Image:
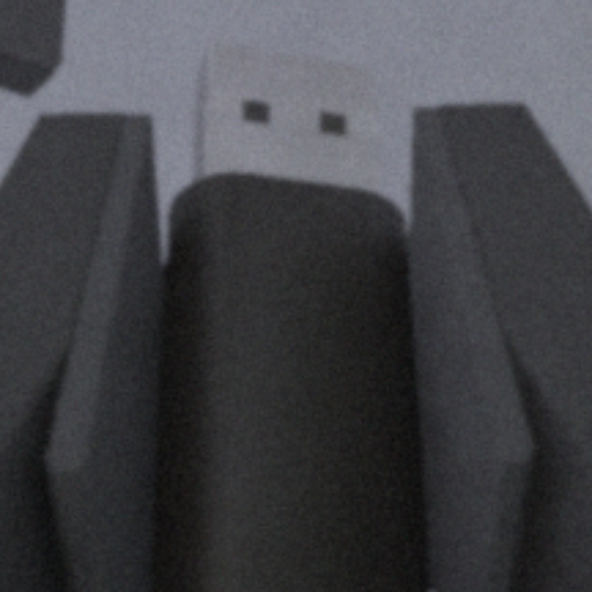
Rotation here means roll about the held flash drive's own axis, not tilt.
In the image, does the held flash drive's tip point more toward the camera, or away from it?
Away

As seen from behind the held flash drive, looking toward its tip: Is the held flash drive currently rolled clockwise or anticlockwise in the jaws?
Clockwise

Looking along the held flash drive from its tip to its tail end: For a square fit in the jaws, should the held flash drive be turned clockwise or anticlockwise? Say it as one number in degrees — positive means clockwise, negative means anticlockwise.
16

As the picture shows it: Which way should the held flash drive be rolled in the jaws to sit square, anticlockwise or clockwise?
Anticlockwise

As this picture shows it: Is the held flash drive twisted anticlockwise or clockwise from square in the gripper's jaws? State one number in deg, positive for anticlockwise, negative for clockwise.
-16
